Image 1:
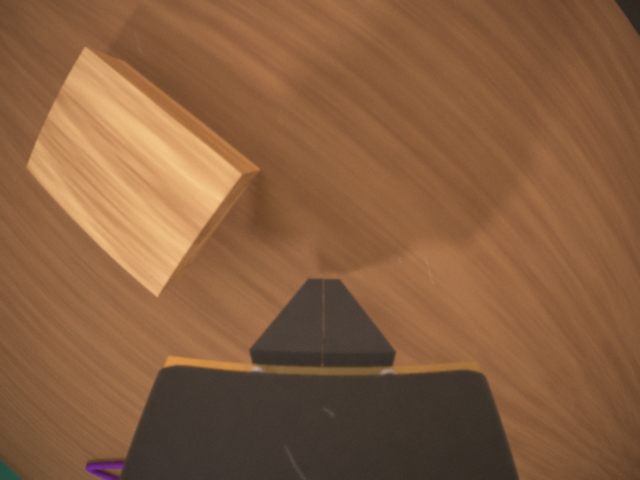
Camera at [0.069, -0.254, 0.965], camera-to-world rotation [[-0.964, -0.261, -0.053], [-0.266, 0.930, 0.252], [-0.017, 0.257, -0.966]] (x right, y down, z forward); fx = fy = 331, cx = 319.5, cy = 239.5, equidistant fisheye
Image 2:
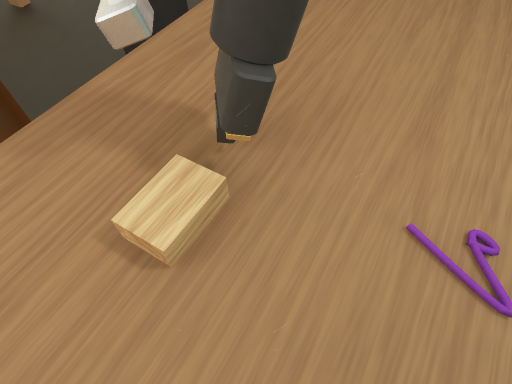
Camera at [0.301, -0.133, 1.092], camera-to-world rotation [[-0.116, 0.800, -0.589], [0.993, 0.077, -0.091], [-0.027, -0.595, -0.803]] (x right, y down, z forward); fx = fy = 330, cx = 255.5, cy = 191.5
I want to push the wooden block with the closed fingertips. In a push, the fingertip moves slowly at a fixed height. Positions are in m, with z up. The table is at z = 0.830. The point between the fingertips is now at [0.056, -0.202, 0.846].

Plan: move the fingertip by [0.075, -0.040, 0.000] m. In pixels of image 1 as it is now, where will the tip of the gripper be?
[162, 147]

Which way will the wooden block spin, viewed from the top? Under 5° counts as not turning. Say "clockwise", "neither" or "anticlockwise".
anticlockwise
